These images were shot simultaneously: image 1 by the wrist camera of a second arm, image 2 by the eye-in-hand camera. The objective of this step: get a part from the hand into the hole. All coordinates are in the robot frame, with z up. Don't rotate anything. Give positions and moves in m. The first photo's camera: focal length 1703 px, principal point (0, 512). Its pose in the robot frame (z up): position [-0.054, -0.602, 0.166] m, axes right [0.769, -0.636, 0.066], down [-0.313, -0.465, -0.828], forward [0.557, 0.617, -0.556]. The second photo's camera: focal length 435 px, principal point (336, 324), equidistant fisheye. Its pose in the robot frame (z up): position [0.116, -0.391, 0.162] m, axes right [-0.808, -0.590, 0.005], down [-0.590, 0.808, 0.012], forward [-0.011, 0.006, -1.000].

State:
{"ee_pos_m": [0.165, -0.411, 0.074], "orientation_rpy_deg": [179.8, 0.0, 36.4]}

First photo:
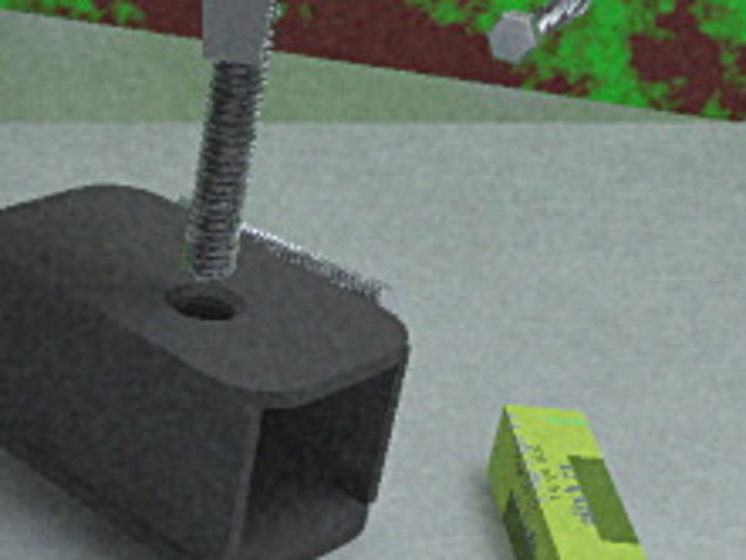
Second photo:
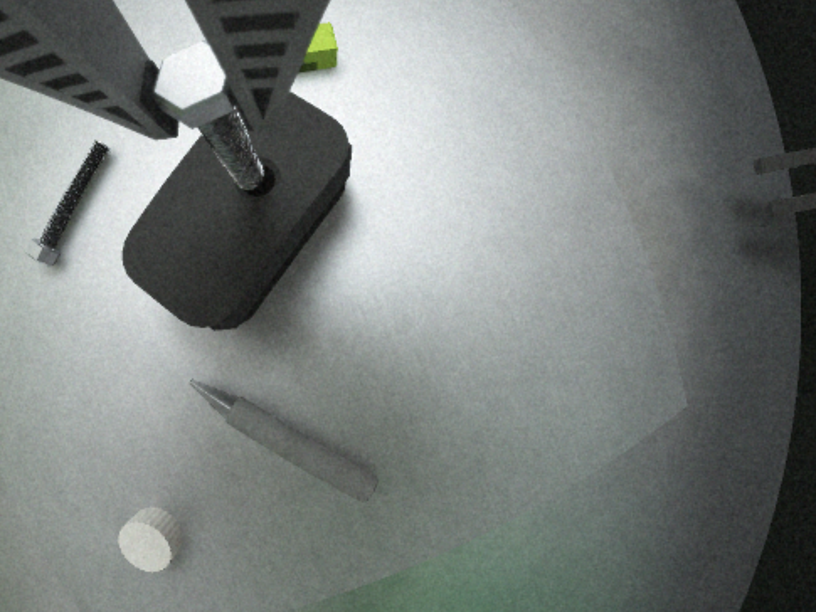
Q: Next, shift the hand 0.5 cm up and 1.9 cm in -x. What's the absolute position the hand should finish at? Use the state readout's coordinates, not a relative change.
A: [0.146, -0.411, 0.079]

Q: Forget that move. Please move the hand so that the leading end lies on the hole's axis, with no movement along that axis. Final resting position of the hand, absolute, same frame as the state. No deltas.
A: [0.164, -0.413, 0.074]
